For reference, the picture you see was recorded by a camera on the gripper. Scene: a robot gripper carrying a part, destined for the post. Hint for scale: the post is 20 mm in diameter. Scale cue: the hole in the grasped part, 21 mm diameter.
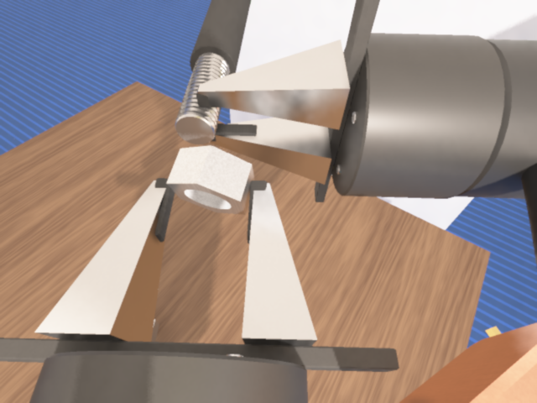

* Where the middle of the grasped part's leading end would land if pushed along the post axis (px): (226, 134)
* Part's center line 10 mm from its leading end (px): (212, 185)
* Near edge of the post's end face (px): (197, 117)
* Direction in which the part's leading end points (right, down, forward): [0.26, -0.92, 0.31]
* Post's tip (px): (194, 131)
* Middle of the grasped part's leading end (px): (219, 165)
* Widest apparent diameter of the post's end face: 39 px
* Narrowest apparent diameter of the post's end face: 26 px
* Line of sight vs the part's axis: 68.4°
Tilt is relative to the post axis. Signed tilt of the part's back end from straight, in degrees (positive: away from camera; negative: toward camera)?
+18.0°
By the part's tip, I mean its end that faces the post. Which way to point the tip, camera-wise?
Away from the camera.
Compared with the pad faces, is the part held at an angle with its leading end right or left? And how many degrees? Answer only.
13.5° right
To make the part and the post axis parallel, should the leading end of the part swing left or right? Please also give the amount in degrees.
5.9° left
